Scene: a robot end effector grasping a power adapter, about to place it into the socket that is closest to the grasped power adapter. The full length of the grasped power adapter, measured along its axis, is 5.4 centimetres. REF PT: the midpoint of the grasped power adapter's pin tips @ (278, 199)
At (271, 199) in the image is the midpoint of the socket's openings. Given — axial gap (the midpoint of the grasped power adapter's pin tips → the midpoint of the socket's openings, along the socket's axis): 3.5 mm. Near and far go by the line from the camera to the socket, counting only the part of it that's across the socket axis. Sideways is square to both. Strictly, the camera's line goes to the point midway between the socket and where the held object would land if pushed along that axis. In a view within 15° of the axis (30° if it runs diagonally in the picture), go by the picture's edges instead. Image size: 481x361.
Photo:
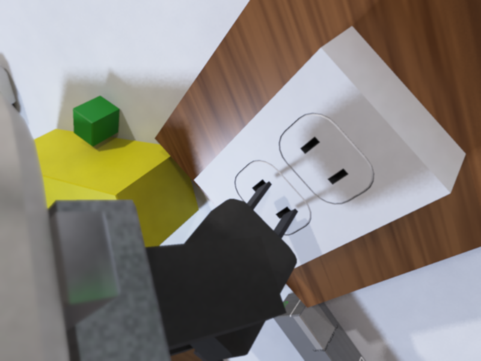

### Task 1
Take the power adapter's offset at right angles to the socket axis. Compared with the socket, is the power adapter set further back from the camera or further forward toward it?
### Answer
Further forward
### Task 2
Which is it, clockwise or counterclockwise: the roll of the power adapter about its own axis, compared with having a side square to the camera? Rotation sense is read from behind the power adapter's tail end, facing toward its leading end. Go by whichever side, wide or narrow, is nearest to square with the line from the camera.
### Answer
clockwise
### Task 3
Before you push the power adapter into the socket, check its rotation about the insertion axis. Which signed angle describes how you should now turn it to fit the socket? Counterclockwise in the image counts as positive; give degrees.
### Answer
+3°
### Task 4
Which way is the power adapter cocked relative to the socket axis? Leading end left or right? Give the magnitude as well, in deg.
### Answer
6° left
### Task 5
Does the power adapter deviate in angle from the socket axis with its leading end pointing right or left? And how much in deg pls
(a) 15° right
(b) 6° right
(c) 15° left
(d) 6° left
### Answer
d
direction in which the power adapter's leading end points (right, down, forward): [0.47, -0.58, 0.67]
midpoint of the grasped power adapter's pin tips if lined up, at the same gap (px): (266, 204)
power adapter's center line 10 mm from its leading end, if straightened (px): (263, 215)
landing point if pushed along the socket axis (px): (283, 193)
